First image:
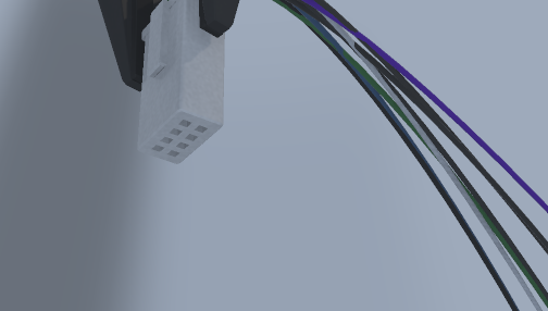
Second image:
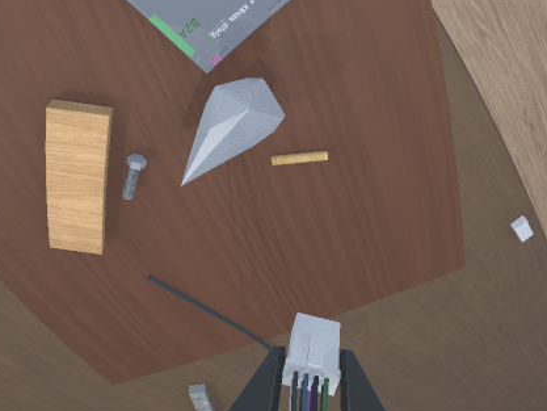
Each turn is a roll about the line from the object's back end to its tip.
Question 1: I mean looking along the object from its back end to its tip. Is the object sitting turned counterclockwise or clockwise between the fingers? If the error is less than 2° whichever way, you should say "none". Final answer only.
Clockwise
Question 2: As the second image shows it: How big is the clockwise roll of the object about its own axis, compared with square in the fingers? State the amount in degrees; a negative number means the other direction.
+12
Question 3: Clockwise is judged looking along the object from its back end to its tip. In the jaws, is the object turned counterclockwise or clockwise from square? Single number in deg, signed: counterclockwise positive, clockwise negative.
-12
